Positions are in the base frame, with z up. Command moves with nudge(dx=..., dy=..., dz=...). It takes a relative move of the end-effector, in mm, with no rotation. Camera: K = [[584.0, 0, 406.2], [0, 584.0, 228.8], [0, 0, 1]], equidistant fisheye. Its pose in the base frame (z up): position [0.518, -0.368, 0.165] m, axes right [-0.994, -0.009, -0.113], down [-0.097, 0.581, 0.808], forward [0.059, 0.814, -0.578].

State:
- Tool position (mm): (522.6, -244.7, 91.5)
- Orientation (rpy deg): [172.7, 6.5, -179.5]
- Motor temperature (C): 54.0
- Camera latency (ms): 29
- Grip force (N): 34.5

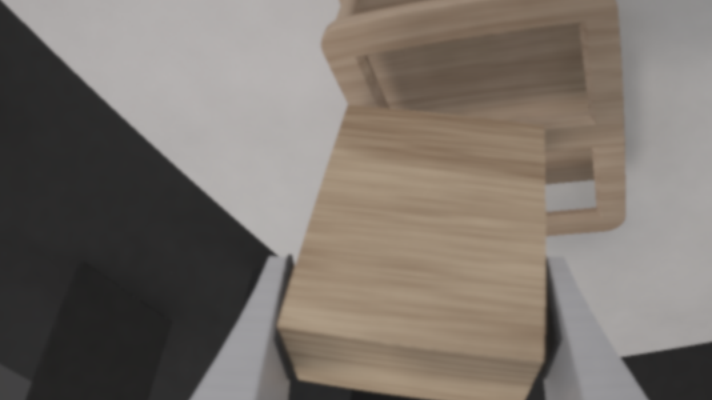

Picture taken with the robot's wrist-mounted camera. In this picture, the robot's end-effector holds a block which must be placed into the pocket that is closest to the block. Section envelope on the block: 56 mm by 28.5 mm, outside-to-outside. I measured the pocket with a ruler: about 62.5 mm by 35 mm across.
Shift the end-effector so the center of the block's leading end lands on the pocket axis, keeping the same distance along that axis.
nudge(dx=-9.7, dy=-13.0, dz=0.0)

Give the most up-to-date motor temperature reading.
54.0 C
